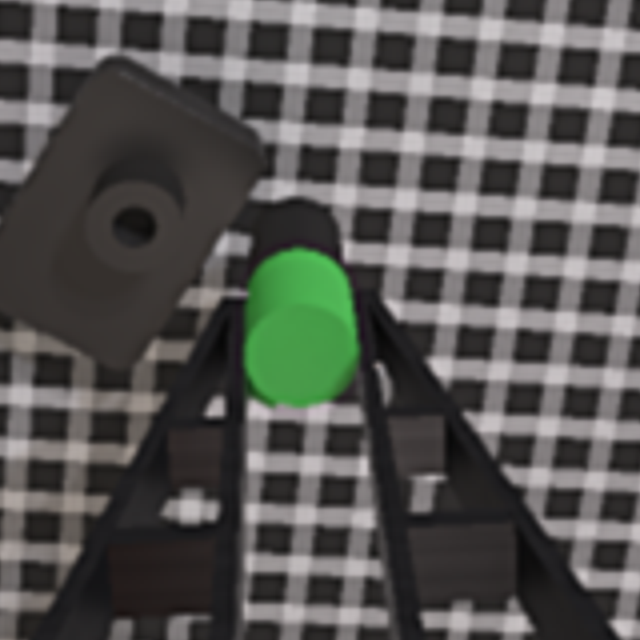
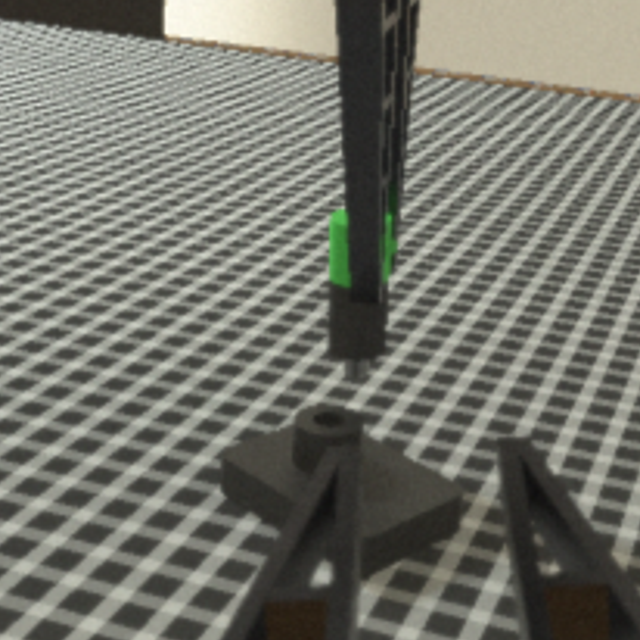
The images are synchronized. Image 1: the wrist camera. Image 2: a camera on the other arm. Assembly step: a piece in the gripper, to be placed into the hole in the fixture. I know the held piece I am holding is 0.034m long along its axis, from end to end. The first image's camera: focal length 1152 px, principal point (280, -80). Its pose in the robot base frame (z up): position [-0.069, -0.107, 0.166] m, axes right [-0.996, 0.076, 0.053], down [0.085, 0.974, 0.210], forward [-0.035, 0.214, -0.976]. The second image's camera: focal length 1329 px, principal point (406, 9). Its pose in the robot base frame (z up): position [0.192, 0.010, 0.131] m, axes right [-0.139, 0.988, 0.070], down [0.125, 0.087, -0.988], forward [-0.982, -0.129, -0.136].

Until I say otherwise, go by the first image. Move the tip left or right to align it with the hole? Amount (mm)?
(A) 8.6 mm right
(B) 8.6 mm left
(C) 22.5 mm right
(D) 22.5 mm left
D

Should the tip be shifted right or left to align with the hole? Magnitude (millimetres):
Left, 22.5 mm

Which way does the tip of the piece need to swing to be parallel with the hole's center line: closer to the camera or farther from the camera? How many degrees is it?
Closer, 1.5°
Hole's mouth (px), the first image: (134, 227)
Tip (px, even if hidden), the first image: (294, 221)
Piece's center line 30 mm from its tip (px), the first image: (300, 335)
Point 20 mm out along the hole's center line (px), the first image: (122, 303)
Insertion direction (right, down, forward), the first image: [-0.05, -0.21, 0.98]
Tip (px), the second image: (356, 373)
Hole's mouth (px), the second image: (329, 419)
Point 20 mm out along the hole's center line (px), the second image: (335, 321)
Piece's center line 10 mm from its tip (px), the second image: (357, 328)
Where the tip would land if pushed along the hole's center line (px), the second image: (356, 374)
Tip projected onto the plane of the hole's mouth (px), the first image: (294, 220)

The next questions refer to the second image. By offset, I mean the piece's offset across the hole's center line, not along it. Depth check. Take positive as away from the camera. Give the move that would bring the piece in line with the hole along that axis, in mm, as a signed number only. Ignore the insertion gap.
-22.0

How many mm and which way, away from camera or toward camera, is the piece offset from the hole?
22.0 mm away from the camera.
